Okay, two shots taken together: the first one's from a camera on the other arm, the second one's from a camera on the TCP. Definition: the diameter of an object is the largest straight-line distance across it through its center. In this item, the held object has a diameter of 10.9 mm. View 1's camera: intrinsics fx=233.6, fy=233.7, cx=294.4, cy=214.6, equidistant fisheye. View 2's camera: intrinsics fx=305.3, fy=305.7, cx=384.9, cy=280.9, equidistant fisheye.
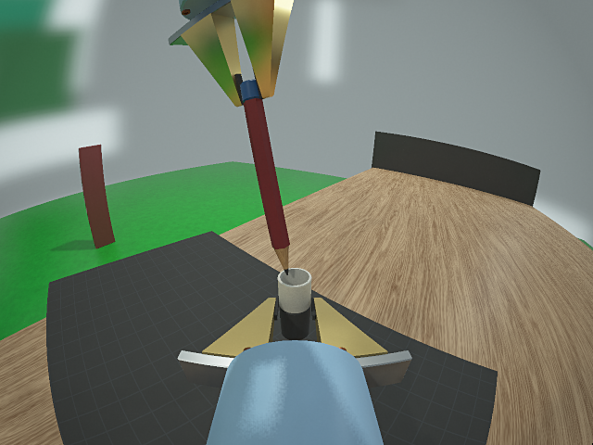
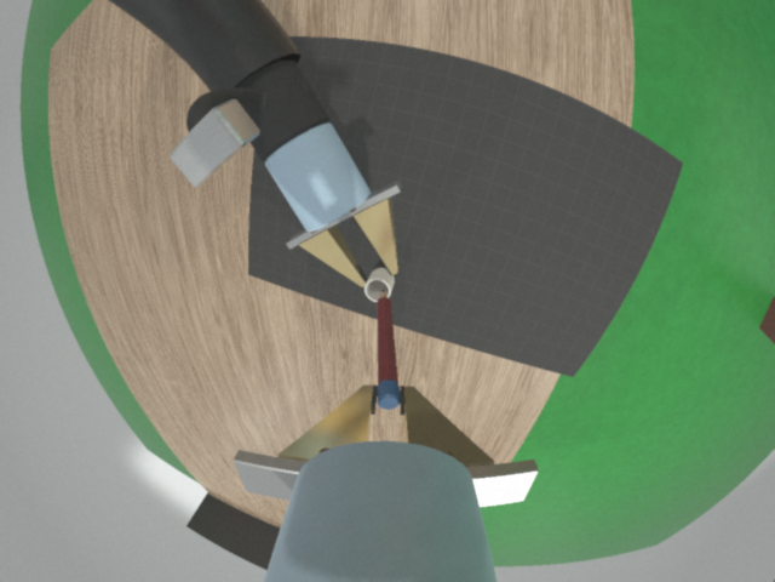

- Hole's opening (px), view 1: (294, 276)
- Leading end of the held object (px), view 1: (287, 274)
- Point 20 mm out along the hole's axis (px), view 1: (294, 247)
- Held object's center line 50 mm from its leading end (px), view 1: (270, 195)
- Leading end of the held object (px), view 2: (383, 290)
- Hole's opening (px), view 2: (377, 290)
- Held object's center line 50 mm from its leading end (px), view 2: (384, 326)
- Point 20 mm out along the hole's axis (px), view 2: (372, 303)
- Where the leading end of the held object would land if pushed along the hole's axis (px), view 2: (383, 290)
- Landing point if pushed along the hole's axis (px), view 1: (287, 275)

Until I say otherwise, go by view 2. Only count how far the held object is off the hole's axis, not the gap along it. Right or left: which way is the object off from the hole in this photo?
It's off to the right.

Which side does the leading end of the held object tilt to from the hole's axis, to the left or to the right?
Left

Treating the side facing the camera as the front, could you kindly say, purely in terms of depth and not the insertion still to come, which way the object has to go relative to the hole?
Toward the back

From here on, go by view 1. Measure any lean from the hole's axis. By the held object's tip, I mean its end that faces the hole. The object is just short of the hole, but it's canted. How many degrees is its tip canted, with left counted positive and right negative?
-10°

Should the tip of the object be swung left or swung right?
It should be swung left.
